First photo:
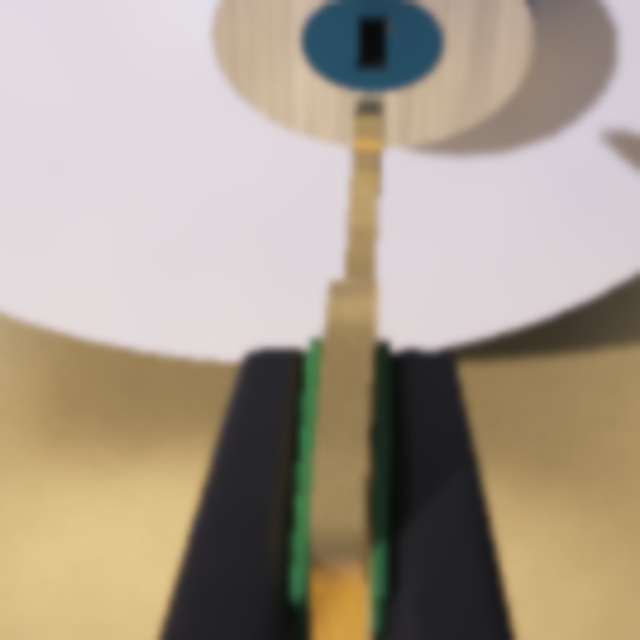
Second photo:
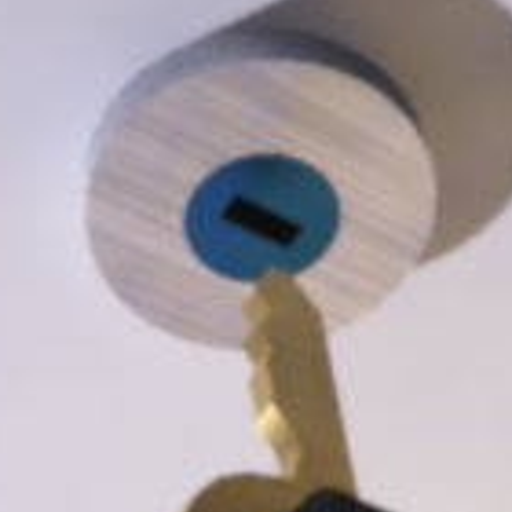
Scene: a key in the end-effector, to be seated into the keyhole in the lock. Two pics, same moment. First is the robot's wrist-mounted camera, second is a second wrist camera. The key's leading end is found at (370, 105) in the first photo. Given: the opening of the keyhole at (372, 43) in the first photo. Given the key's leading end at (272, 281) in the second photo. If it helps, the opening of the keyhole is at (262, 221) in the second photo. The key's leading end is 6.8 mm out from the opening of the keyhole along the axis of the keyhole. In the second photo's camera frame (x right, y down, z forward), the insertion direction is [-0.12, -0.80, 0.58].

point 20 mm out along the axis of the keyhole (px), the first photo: (366, 236)
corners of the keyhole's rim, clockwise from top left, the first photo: (358, 15), (388, 17), (385, 70), (356, 69)
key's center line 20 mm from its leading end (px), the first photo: (357, 318)
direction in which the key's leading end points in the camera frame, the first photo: [0.03, -0.77, 0.64]
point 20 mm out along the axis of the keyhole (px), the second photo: (293, 411)
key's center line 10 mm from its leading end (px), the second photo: (290, 382)
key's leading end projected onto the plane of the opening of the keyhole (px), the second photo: (263, 222)
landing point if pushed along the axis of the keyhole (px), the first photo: (372, 44)
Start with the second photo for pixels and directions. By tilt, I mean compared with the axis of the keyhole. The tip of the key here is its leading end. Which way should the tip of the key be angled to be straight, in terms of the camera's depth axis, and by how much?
Away from the camera, 2.4°
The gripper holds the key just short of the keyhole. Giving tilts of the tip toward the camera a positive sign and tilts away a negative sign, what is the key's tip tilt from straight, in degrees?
+2.4°
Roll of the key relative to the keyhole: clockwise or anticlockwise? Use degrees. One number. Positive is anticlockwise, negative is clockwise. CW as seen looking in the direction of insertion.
1.9
